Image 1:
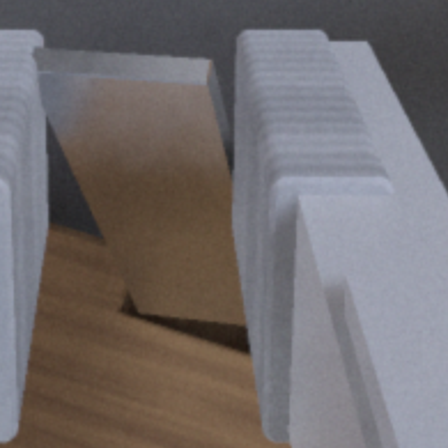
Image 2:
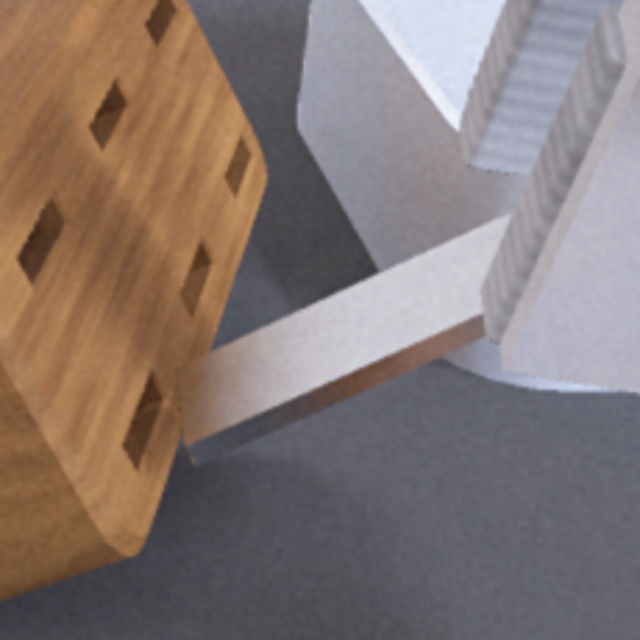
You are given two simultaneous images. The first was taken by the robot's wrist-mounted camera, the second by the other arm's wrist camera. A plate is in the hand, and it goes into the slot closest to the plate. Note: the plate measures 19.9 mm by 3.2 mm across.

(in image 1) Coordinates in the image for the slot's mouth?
(188, 319)
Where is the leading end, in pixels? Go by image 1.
(205, 310)
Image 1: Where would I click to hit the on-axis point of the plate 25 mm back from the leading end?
(180, 241)
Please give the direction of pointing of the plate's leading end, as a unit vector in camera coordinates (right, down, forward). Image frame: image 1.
[0.17, 0.57, 0.80]
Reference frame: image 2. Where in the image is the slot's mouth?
(146, 421)
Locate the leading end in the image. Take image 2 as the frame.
(184, 416)
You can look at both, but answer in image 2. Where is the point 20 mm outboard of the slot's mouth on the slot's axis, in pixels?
(286, 369)
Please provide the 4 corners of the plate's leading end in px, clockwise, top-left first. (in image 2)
(174, 369), (184, 387), (195, 466), (183, 447)
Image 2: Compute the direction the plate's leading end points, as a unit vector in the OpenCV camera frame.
[-0.86, 0.41, 0.30]
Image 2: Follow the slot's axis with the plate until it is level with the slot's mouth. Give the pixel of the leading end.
(144, 431)
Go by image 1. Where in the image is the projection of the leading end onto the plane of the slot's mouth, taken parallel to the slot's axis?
(203, 322)
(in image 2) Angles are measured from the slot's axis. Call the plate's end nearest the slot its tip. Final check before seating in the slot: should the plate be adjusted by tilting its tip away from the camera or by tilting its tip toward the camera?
It should be adjusted by tilting its tip 10° away from the camera.
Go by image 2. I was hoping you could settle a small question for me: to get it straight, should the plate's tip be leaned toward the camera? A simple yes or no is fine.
No
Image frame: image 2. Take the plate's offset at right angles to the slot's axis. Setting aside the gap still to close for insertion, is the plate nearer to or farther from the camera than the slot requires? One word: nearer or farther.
nearer
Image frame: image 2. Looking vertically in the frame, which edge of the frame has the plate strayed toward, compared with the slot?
The bottom edge
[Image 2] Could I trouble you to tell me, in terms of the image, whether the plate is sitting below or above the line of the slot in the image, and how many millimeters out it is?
Below, 1.1 mm
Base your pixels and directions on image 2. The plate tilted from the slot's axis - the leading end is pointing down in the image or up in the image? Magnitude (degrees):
4° down
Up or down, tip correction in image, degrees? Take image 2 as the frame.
Up 4°
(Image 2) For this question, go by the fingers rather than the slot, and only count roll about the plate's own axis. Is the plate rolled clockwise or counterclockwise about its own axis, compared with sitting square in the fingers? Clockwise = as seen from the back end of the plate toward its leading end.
clockwise
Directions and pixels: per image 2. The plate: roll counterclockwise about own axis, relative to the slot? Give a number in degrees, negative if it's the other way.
8
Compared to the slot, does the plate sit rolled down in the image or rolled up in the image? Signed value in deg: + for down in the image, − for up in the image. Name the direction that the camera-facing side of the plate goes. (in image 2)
8
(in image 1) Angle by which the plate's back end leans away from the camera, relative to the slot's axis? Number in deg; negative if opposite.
2
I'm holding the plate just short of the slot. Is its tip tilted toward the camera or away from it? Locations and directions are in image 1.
Toward the camera.
